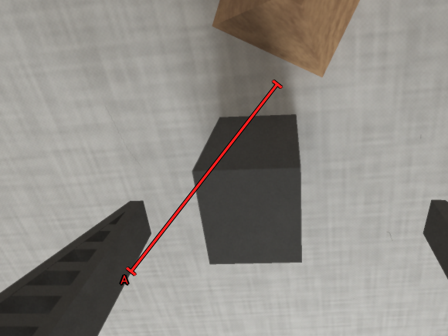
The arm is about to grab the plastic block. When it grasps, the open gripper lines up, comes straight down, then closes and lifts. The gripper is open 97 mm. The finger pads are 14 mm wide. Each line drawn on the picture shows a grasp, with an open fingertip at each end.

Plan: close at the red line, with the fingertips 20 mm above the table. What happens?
It slips out as the fingers close.
